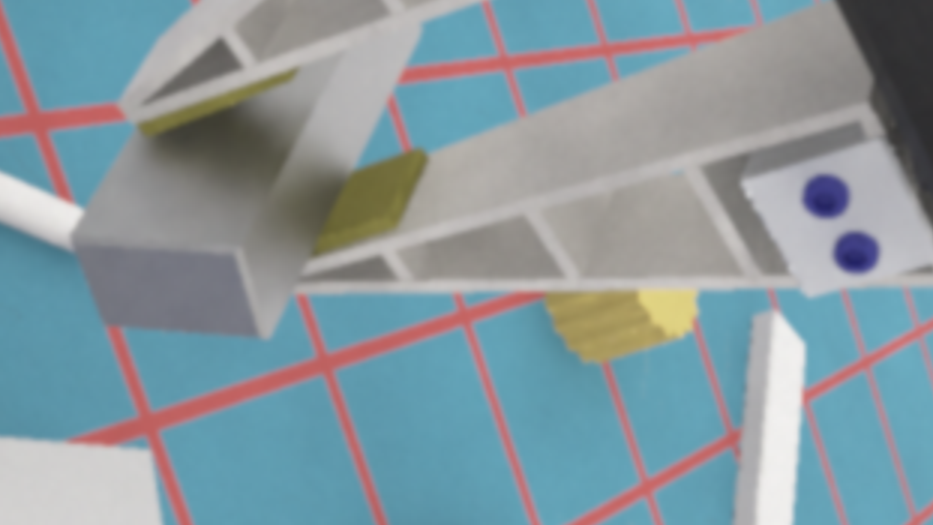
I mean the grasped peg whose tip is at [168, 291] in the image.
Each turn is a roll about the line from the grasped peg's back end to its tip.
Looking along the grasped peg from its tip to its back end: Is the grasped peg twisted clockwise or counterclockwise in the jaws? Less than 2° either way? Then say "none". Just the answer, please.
clockwise
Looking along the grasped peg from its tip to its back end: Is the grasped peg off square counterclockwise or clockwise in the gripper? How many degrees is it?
clockwise, 23°
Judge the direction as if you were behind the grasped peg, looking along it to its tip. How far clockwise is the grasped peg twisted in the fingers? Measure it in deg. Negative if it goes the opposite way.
-23
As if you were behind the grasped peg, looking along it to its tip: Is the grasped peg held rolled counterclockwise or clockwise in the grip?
counterclockwise
